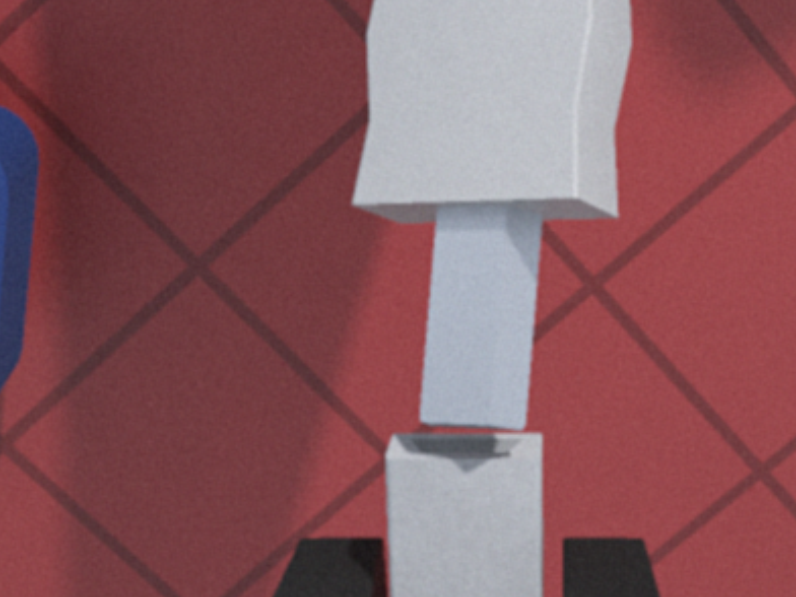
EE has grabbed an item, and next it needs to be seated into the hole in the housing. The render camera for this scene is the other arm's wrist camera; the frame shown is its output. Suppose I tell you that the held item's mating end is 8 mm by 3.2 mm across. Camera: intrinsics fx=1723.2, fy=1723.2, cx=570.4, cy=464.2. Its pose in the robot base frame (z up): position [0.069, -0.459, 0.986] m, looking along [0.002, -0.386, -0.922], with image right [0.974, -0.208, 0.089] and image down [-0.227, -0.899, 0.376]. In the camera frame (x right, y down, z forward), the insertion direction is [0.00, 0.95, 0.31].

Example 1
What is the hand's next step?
Swing the item's rear end 5.9° to the left and 20.7° nearer to the camera, pivoting on its tip. Roll it 28.5° anticlockwise, as seen from its rear end. Move the item 0.0037 m further from the camera. Then guide it straight in.
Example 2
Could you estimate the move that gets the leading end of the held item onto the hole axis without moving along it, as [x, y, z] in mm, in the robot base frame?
[0.0, -0.3, -3.6]
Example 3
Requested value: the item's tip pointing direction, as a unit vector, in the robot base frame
[-0.30, -0.86, 0.42]
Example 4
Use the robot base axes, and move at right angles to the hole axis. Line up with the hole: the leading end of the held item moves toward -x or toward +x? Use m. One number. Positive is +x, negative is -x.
0.0000
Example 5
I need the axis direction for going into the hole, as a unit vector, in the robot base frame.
[-0.22, -0.97, 0.07]
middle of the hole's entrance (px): (465, 445)
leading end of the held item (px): (465, 426)
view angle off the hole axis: 72.7°
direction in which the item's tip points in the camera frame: [-0.08, 1.00, -0.05]
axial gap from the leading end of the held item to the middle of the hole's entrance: 0.0026 m
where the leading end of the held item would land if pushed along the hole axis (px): (466, 460)
